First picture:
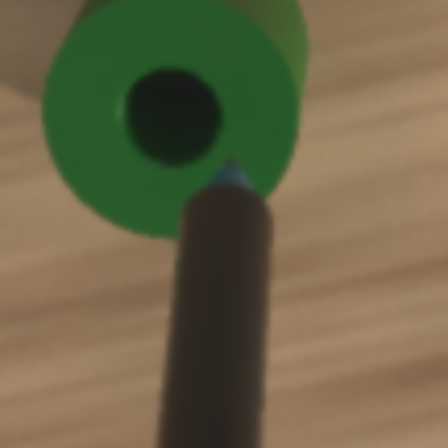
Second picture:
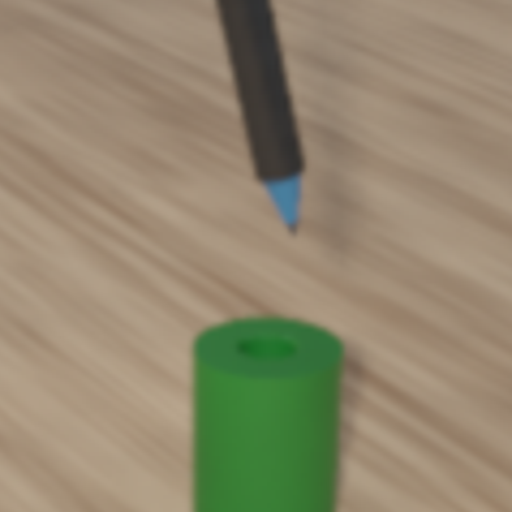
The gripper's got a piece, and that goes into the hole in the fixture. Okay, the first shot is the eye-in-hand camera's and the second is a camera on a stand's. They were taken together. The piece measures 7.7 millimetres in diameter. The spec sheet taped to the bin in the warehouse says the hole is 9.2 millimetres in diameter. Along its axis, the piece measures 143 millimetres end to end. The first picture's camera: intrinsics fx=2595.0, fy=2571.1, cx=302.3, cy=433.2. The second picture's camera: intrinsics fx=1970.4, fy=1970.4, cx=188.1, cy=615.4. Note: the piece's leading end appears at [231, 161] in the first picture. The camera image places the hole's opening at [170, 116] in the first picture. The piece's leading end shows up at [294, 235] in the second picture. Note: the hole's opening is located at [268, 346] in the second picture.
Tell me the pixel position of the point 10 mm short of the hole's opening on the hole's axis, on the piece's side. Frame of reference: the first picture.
[161, 144]

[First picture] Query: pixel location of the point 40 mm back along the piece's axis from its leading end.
[210, 430]

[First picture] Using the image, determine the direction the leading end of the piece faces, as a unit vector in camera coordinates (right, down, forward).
[0.02, -0.57, 0.82]

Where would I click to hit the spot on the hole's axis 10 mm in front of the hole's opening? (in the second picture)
[269, 286]

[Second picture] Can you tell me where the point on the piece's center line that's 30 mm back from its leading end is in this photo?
[252, 43]

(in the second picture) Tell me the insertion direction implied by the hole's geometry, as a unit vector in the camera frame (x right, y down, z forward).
[0.00, 0.85, 0.53]

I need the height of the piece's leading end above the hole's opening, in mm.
20.6 mm

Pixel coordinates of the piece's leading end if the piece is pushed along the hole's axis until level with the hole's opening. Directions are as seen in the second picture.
[290, 363]

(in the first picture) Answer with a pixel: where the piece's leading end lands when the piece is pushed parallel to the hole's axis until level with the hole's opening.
[244, 104]

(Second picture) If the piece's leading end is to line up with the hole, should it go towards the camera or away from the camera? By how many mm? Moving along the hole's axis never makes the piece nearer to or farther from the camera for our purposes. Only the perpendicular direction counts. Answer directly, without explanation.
away, 6.0 mm

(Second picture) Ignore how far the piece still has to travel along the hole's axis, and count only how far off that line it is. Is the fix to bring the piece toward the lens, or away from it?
Away from the lens, 6.0 mm.

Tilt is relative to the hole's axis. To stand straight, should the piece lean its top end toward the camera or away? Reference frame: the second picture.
away

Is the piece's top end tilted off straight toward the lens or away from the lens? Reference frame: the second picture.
Toward the lens, 6 degrees.

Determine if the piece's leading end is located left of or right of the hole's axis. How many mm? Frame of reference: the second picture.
right, 3.6 mm

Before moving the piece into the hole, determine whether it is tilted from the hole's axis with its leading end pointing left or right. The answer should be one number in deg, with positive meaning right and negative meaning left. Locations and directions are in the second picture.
13

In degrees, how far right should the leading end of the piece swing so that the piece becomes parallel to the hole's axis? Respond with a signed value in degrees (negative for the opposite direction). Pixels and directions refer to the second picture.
-13

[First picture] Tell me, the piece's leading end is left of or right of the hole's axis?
right

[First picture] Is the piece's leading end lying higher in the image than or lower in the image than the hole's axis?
higher
